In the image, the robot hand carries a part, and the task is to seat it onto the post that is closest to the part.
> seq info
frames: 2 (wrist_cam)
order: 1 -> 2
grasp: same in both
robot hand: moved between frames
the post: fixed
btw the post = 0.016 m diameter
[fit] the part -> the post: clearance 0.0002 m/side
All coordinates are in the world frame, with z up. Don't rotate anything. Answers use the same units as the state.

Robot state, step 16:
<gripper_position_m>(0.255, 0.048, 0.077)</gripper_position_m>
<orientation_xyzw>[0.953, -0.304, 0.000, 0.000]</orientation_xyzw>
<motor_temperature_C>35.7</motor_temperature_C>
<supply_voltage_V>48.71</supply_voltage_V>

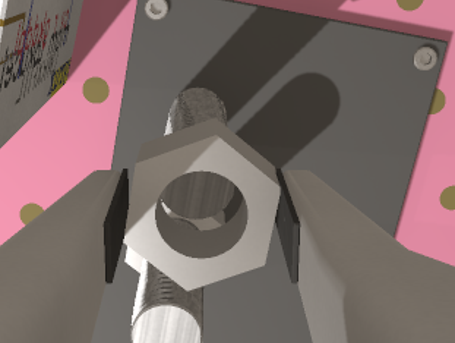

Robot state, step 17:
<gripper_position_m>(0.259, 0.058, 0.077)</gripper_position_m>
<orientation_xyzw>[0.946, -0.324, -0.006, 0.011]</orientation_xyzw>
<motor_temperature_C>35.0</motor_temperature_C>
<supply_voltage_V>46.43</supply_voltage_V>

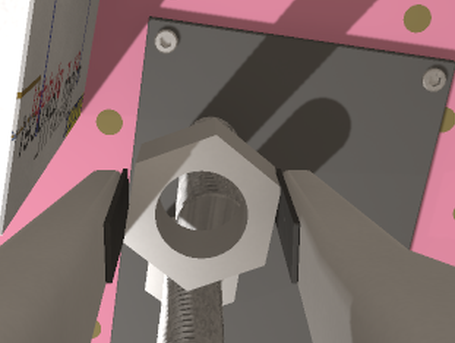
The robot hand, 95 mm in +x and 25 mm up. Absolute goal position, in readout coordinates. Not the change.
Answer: (0.354, 0.058, 0.102)
